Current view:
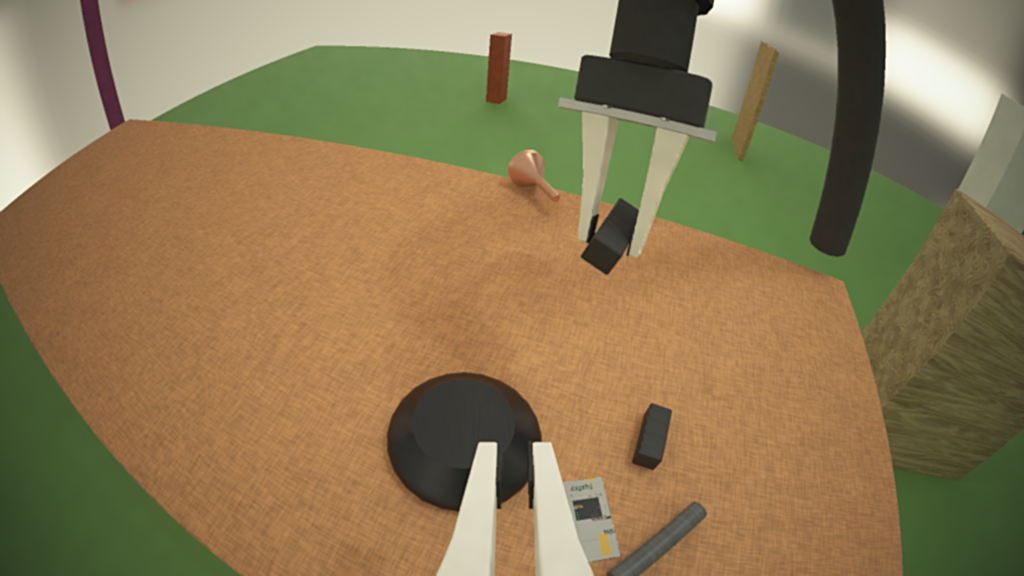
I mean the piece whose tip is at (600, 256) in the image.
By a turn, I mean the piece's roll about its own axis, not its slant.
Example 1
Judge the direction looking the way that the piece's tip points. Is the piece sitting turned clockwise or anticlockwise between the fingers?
Anticlockwise

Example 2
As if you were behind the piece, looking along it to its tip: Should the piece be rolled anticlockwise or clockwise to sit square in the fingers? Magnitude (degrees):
Clockwise, 22°

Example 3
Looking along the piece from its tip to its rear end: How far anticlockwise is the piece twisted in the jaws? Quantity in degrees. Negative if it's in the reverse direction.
-22
